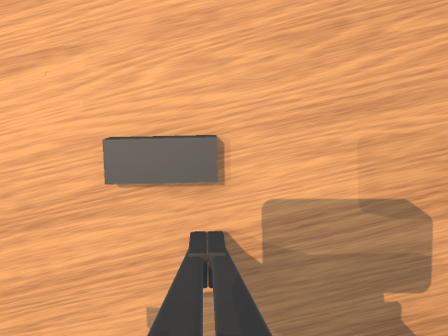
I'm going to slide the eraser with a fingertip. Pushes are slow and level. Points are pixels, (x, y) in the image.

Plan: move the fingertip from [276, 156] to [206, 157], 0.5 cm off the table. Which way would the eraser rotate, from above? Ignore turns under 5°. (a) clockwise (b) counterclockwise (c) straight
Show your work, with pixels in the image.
In the image, it goes mostly left.
The center of mass is at [161, 158].
The push's line passes through the center of mass.
Pushing left, through the center of mass, slides it with almost no turn.
Answer: c
